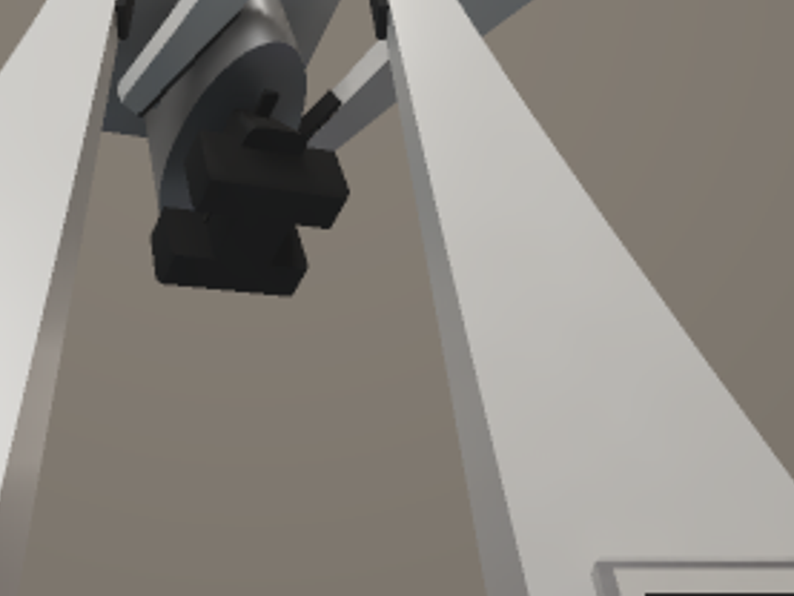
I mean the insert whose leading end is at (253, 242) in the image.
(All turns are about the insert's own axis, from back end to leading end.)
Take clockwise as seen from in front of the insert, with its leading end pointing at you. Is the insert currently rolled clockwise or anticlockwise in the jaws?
anticlockwise

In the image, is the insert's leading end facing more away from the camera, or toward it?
toward

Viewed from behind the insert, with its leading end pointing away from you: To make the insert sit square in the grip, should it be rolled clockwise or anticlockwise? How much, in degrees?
anticlockwise, 28°

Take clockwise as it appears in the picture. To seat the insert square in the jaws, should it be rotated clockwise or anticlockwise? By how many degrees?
clockwise, 28°

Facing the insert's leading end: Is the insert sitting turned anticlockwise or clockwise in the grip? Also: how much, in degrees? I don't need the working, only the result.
anticlockwise, 28°
